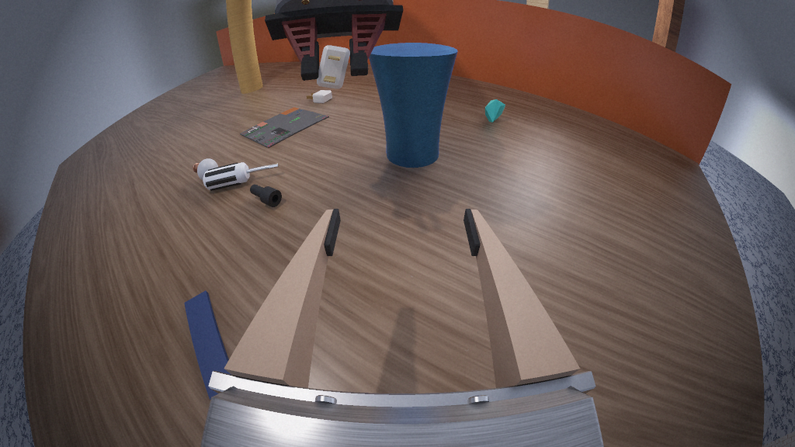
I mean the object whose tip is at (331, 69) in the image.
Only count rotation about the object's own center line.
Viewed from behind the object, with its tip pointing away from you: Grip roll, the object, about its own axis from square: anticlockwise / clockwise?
anticlockwise

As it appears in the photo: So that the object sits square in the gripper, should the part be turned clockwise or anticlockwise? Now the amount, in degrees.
anticlockwise, 15°

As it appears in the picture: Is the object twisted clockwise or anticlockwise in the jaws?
clockwise

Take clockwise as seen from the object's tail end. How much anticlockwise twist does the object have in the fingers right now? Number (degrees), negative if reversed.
15
